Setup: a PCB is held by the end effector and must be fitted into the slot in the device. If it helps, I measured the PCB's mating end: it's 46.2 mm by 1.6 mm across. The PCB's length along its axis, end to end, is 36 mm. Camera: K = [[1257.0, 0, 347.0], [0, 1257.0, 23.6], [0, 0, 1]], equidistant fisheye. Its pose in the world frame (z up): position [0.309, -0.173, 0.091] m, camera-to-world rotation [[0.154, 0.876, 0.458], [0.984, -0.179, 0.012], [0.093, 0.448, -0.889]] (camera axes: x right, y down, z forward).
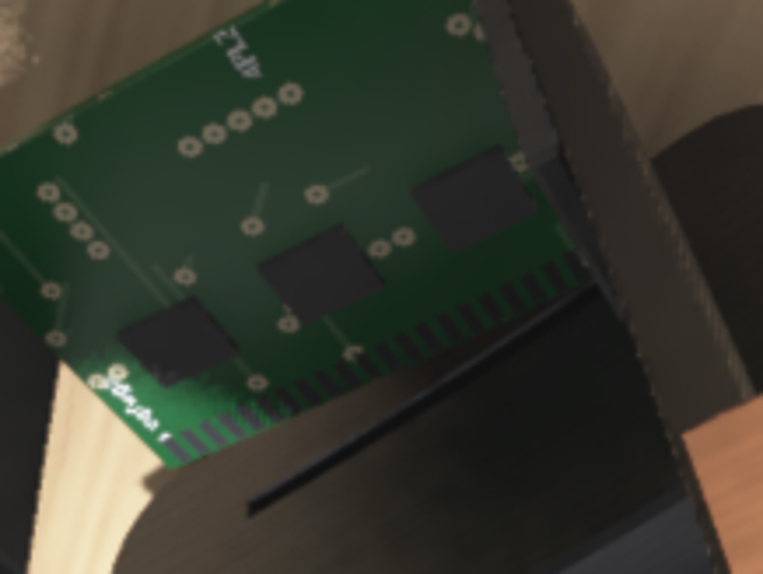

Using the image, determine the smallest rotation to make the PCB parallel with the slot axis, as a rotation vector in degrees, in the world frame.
[0, 0, 9]
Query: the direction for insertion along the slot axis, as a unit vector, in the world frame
[0.87, 0.50, 0.00]
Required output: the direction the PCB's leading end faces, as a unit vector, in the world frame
[0.93, 0.36, 0.00]
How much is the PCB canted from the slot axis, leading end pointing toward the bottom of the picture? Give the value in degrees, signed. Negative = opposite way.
8.0
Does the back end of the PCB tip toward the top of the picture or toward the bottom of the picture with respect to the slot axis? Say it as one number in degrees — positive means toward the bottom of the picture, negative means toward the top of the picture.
-8.0
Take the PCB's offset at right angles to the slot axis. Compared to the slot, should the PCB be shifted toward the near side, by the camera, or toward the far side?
Toward the near side, 3 mm.
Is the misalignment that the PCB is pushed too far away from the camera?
Yes
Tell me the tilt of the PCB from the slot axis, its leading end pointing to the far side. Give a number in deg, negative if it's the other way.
4.0
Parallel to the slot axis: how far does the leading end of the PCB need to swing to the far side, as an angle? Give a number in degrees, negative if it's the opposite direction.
-4.0
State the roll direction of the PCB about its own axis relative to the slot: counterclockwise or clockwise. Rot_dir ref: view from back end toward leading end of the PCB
Clockwise
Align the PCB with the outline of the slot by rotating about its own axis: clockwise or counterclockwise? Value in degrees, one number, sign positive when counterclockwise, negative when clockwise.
2.1
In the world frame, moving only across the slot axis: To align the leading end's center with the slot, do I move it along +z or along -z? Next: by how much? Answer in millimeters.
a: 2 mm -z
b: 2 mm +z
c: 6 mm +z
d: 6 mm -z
b
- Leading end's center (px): (388, 370)
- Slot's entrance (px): (449, 385)
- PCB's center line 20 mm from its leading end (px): (267, 217)
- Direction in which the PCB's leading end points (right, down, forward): [0.50, 0.75, 0.44]
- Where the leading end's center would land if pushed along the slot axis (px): (413, 392)
